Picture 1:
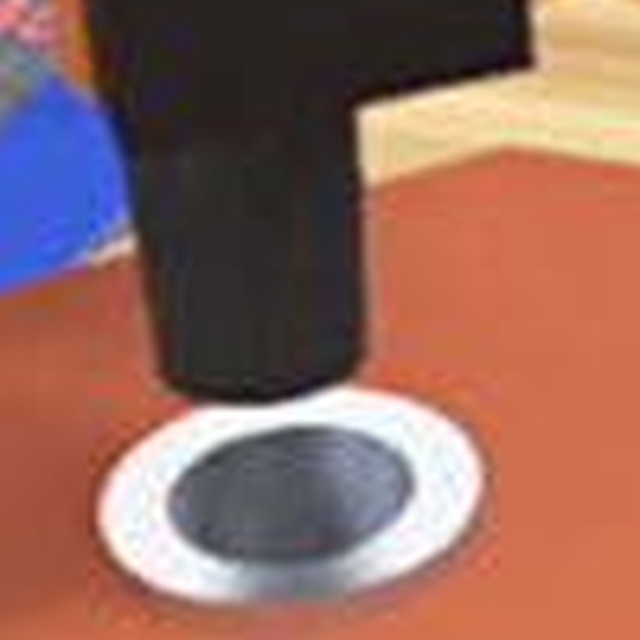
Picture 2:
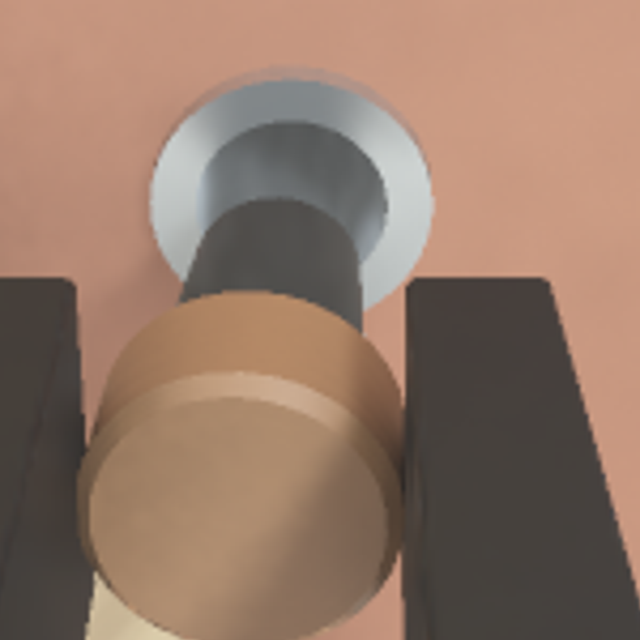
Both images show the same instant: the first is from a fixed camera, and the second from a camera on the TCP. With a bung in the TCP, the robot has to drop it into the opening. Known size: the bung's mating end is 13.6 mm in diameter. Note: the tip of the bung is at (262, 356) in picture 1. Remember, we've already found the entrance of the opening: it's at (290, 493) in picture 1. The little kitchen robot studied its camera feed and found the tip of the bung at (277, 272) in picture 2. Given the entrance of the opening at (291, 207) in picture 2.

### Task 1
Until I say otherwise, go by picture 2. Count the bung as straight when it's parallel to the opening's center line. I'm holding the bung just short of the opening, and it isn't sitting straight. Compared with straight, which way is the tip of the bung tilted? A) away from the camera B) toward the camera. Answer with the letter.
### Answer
A
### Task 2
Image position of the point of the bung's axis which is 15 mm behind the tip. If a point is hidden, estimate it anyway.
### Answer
(259, 385)
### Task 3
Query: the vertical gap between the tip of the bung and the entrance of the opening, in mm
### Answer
9
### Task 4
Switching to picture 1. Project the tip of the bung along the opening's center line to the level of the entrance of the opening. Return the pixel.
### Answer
(280, 488)
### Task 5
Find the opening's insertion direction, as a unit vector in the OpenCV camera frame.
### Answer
[0.11, 0.84, 0.53]
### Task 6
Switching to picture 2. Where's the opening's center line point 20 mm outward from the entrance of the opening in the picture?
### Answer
(284, 353)
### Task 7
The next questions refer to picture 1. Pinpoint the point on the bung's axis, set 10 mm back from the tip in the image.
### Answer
(245, 199)
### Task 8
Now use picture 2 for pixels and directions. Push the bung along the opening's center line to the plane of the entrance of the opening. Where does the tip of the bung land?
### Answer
(281, 211)
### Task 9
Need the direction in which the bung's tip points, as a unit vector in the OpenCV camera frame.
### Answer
[0.04, -0.37, 0.93]
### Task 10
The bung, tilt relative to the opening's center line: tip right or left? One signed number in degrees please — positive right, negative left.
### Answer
3
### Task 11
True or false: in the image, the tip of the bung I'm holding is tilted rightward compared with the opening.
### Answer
True
